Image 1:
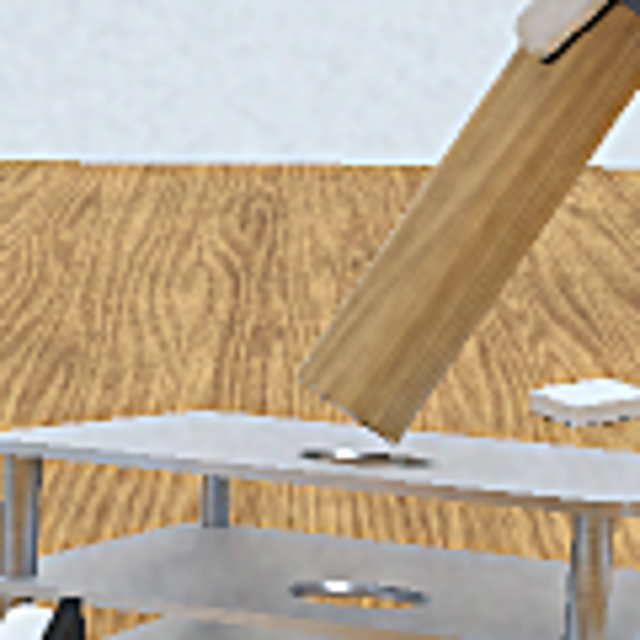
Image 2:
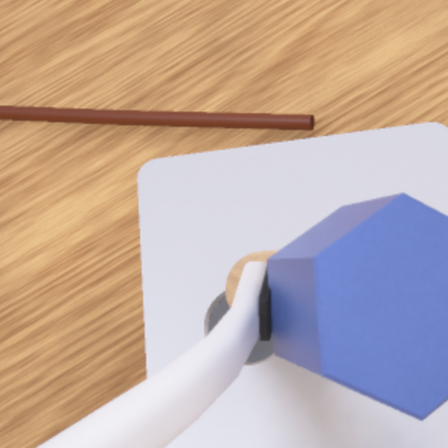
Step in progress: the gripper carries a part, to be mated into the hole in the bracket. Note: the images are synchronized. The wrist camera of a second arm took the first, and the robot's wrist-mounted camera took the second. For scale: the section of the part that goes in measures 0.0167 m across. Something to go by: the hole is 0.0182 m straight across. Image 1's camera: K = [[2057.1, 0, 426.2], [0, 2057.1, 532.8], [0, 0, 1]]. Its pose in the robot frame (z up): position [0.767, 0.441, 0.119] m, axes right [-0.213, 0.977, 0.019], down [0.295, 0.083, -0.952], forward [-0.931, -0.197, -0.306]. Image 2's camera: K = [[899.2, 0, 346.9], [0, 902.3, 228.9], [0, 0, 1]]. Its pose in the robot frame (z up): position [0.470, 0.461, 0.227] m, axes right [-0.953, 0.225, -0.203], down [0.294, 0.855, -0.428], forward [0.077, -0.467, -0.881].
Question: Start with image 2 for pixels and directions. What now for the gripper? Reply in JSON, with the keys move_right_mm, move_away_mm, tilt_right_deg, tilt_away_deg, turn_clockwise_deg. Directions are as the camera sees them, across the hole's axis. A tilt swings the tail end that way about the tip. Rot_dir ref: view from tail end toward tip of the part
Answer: {"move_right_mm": -5.2, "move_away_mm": -4.6, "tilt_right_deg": -10, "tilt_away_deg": 29, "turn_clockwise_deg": 0}
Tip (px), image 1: [345, 410]
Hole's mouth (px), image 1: [369, 459]
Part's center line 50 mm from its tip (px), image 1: [554, 102]
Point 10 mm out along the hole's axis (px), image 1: [374, 383]
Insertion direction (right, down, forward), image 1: [-0.08, 0.99, 0.12]
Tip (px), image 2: [262, 288]
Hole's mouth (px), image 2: [247, 323]
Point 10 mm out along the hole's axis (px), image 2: [242, 306]
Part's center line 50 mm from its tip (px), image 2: [323, 296]
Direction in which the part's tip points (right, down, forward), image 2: [-0.29, 0.04, 0.95]
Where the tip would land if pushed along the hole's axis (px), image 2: [265, 299]
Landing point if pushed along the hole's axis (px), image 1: [342, 453]
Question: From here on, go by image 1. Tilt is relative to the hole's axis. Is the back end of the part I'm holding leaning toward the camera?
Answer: No.
